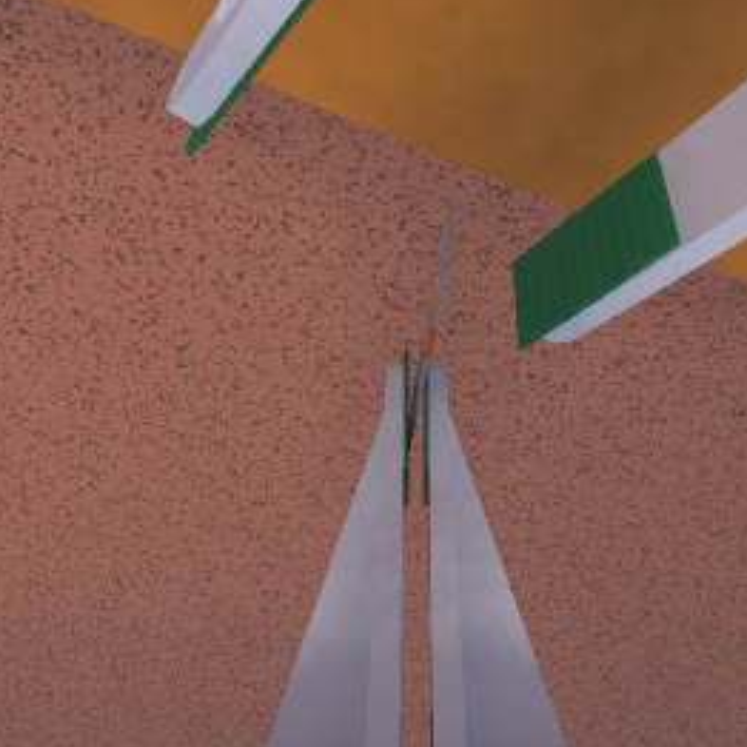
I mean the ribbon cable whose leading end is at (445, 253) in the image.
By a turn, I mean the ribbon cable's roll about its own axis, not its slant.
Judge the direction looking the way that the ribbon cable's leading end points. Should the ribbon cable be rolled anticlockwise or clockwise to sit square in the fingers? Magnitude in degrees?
clockwise, 7°
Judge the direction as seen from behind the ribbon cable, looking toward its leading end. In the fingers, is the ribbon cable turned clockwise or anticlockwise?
anticlockwise
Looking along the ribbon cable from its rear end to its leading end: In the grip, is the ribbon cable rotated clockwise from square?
no
